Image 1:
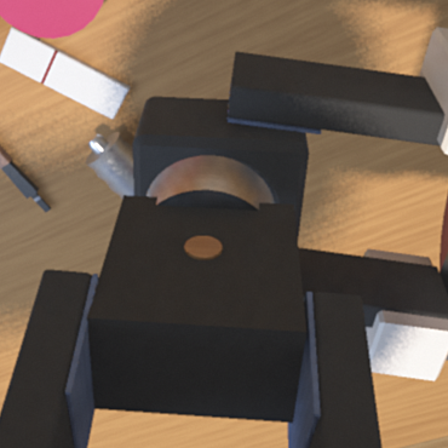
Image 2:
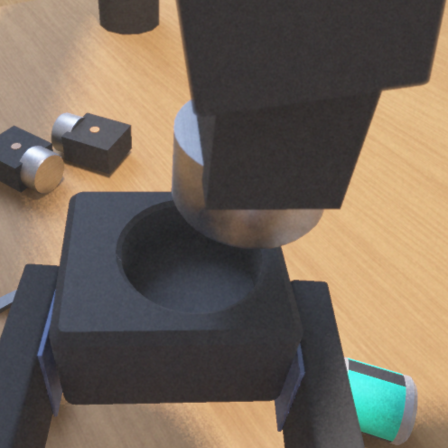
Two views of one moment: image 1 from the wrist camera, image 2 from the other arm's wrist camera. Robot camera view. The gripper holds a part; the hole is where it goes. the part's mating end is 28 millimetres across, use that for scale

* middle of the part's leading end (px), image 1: (209, 210)
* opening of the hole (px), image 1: (215, 213)
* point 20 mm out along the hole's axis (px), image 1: (212, 263)
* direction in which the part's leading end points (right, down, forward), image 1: [0.07, -0.54, 0.84]
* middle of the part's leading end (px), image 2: (246, 196)
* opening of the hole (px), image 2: (191, 250)
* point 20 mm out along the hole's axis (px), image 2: (198, 173)
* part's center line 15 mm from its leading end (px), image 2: (258, 128)
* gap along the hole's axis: 13.6 mm
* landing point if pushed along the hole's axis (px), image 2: (237, 245)
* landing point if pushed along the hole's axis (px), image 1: (212, 178)

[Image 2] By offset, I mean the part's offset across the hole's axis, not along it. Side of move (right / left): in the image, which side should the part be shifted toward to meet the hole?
Left

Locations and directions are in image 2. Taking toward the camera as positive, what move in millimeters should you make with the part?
3.1 mm

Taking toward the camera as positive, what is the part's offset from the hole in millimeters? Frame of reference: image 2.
-3.1 mm

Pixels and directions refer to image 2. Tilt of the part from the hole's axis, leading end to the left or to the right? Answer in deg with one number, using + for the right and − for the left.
0

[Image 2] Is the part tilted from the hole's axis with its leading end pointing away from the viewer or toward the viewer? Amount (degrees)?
0°
